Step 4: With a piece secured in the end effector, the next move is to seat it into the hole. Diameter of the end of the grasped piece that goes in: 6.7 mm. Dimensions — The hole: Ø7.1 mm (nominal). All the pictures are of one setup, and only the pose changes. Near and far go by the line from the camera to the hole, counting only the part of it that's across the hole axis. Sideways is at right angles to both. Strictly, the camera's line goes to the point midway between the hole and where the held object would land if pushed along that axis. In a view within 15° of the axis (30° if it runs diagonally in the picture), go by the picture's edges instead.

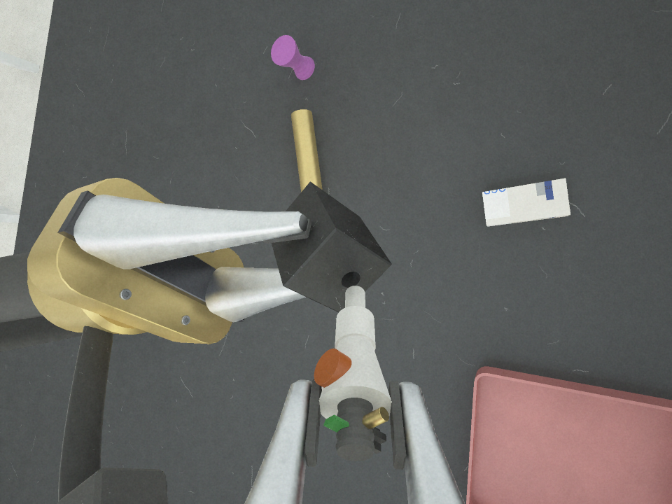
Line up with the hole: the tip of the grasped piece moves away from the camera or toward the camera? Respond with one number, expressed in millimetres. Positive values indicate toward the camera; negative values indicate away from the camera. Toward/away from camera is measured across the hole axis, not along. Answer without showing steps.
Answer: +2.6
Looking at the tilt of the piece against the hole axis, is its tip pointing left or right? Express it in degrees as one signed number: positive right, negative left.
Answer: +18
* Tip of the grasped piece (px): (355, 292)
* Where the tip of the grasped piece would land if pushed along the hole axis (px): (351, 285)
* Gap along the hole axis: 3.7 mm

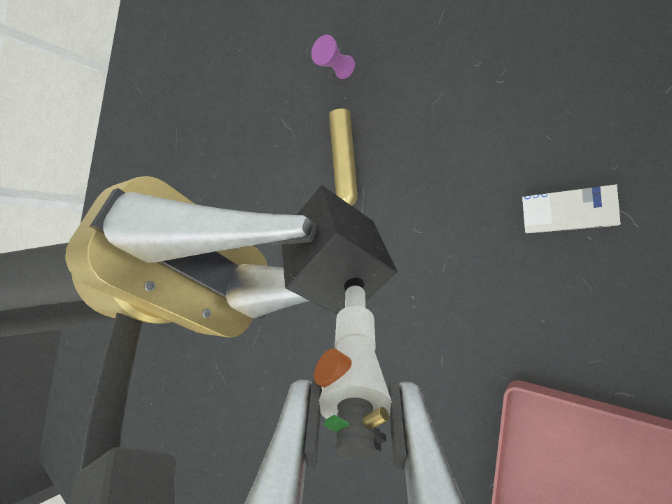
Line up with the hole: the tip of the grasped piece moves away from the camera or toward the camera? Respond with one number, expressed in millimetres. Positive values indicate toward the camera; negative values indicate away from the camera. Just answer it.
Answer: +1.6
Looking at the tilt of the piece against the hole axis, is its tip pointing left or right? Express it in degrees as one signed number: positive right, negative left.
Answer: +12
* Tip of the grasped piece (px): (355, 292)
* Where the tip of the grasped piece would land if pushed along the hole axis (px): (354, 289)
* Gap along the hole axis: 1.7 mm
